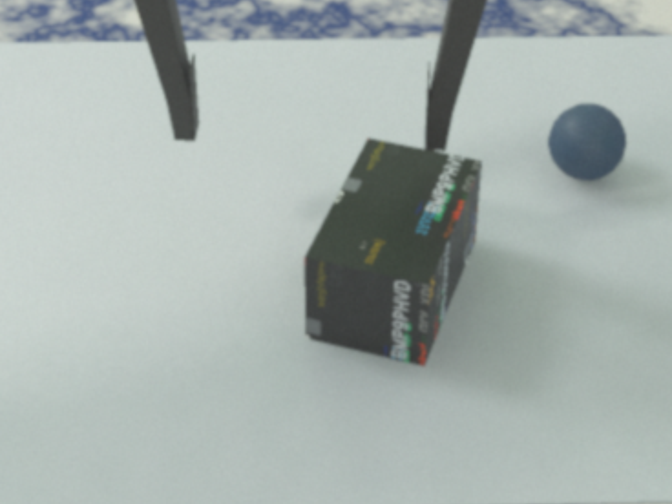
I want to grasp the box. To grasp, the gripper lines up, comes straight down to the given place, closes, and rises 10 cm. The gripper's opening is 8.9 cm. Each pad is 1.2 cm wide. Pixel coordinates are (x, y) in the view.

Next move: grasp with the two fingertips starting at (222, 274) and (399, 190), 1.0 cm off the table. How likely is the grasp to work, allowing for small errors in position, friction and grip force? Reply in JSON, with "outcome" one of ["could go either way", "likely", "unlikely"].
{"outcome": "unlikely"}
